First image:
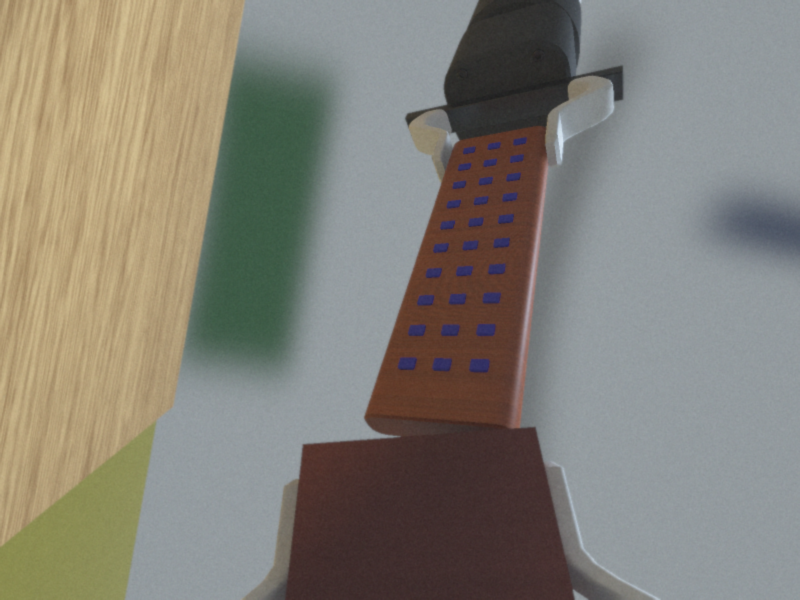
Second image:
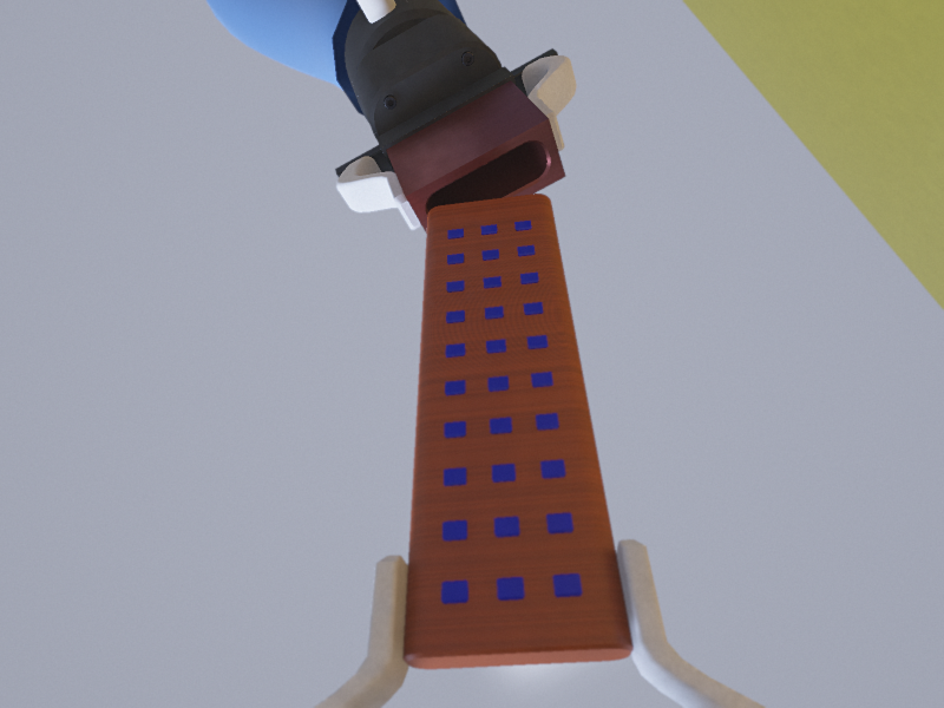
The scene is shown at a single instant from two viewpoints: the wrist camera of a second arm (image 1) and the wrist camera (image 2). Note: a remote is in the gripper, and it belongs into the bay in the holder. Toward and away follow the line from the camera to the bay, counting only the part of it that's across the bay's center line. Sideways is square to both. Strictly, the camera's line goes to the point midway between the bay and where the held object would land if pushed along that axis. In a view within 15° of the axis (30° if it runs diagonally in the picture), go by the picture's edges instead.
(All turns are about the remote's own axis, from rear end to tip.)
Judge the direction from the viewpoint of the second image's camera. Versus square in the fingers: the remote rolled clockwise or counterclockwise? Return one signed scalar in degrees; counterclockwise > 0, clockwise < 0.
0.0
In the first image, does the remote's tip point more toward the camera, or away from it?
toward
